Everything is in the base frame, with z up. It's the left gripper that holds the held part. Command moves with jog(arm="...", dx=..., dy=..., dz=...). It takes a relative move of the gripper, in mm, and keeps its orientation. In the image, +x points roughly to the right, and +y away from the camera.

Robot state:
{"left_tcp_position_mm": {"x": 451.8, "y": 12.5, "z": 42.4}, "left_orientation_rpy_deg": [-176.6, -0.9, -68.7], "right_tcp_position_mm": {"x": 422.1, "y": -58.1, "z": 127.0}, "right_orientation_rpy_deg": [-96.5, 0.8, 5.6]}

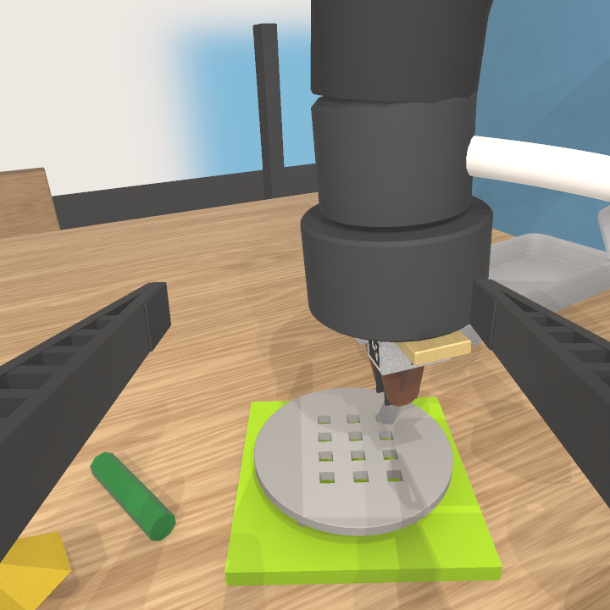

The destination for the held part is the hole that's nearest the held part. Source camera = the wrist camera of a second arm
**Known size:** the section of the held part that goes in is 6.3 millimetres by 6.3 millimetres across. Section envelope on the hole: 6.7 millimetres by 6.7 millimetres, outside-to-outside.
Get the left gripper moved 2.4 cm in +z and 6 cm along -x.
jog(arm="left", dx=-60.0, dy=0.0, dz=24.0)
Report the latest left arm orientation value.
[-176.6, -0.9, -68.7]
